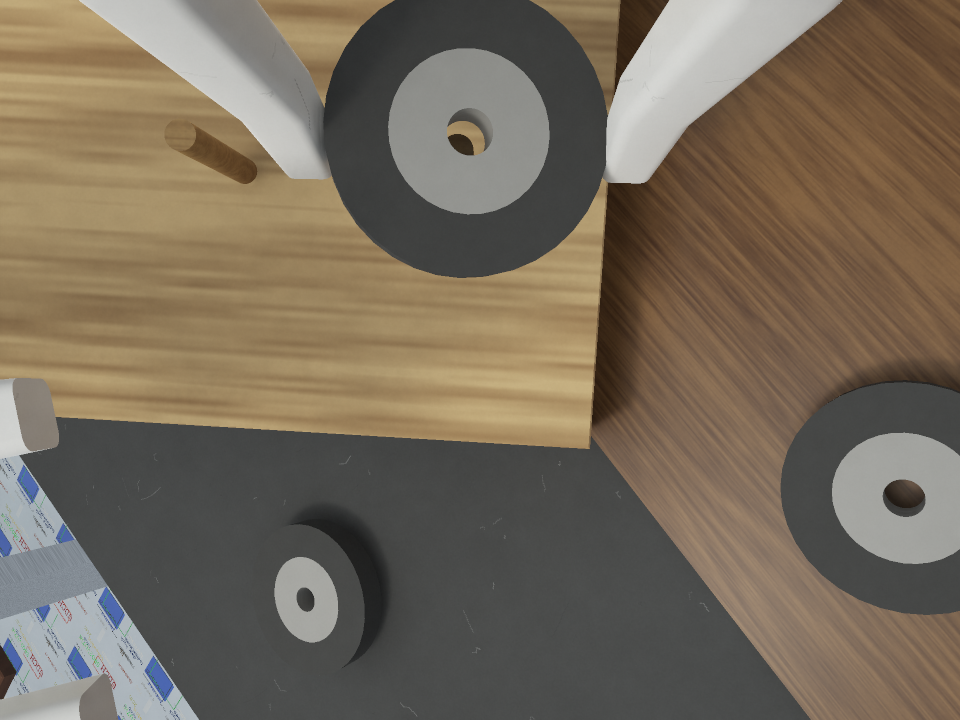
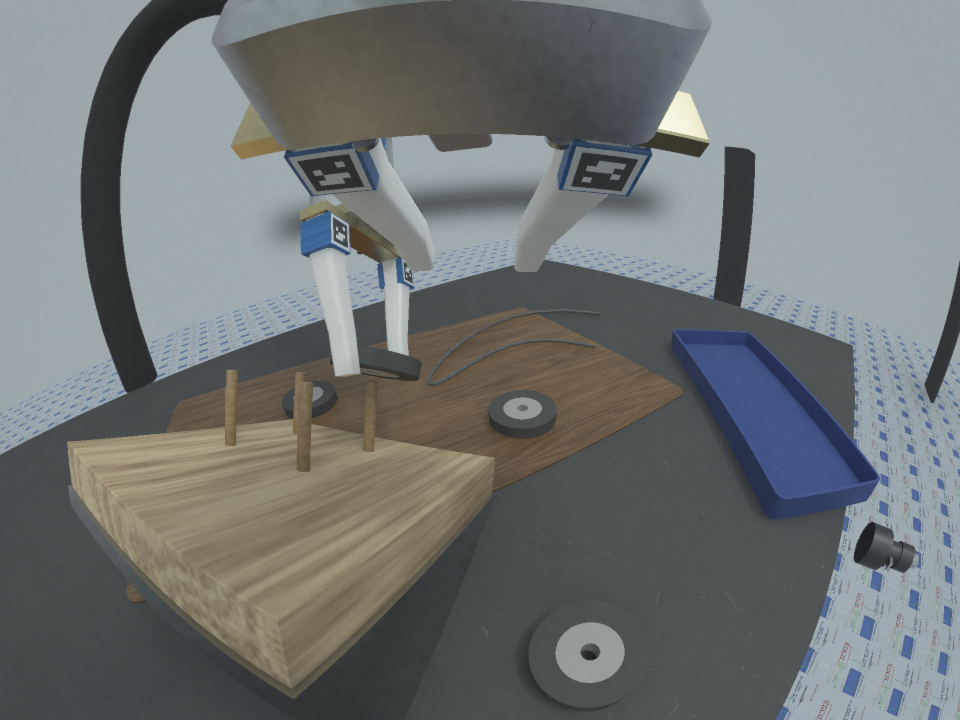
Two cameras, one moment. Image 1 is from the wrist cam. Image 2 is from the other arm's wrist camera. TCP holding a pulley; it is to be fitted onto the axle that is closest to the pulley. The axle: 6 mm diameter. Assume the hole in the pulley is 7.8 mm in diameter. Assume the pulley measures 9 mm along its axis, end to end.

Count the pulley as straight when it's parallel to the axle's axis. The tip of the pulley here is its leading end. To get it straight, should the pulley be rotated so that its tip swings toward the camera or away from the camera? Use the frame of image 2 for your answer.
Away from the camera
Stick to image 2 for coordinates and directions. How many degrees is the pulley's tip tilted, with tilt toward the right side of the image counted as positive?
-5.3°
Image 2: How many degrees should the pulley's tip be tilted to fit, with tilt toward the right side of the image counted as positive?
5.3°
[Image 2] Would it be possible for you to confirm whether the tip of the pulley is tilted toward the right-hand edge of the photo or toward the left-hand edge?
It is tilted toward the left-hand edge.
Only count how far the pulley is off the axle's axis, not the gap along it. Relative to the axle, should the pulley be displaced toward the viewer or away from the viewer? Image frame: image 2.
Toward the viewer
